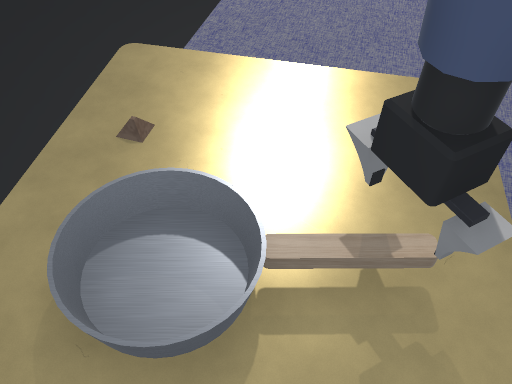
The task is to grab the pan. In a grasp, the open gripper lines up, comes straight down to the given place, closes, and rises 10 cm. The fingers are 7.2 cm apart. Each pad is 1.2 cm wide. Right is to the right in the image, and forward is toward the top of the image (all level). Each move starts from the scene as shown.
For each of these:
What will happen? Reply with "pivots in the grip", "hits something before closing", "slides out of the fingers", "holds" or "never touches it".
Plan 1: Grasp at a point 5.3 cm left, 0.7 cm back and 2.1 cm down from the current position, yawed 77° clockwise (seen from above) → hits something before closing
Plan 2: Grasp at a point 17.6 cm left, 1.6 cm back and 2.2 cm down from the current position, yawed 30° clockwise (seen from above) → never touches it
